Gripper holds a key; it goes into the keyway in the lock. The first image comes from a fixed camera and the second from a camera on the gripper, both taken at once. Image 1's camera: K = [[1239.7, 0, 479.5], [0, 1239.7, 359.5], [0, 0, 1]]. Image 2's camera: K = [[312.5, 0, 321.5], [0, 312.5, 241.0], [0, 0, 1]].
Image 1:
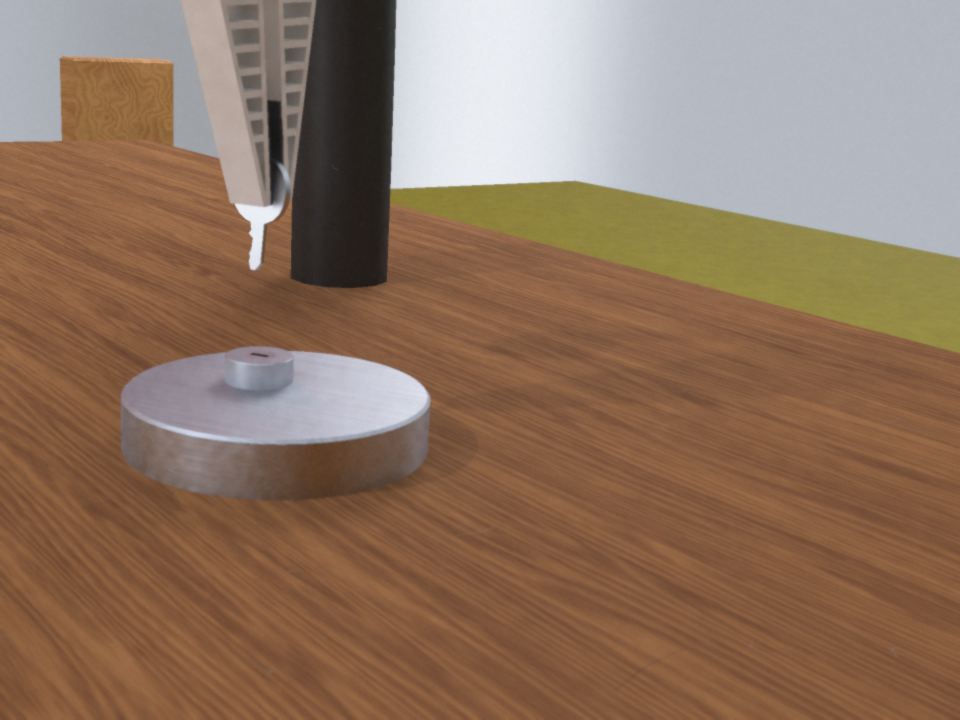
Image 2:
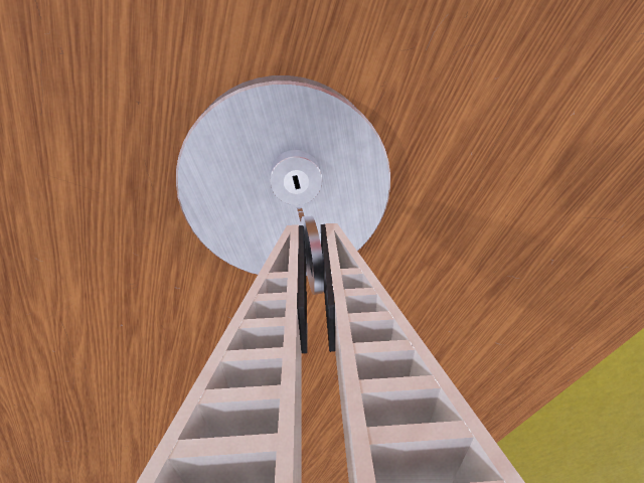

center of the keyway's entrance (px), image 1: (259,355)
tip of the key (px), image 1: (254,269)
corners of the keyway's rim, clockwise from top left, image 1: (249,354), (252,352), (269,355), (266,357)
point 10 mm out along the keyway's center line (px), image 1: (259,330)
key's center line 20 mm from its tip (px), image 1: (258,218)
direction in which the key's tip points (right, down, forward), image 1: [-0.13, 0.97, 0.21]
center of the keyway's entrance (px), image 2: (296,182)
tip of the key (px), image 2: (298,209)
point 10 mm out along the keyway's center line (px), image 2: (297,190)
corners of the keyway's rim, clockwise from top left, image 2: (291,176), (297,174), (300,188), (295,189)
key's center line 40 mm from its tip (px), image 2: (317,272)
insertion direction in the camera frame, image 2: [-0.12, -0.56, 0.82]
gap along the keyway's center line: 34 mm
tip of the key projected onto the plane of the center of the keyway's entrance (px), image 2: (294,177)
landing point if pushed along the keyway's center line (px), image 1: (253,354)

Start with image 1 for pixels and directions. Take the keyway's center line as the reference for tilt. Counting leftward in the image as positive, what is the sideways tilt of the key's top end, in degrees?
-4°

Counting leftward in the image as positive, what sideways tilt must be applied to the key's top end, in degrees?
4°

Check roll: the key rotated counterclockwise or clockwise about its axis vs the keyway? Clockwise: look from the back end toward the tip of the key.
clockwise

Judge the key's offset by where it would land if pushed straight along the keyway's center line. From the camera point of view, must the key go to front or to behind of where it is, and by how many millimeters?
To front, 1 mm

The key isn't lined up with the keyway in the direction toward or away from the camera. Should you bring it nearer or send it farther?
Nearer

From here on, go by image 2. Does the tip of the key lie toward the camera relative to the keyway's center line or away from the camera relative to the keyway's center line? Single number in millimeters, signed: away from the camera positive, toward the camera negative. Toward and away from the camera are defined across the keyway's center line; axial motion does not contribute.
-3

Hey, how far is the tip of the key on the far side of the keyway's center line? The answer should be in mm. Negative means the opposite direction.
-3
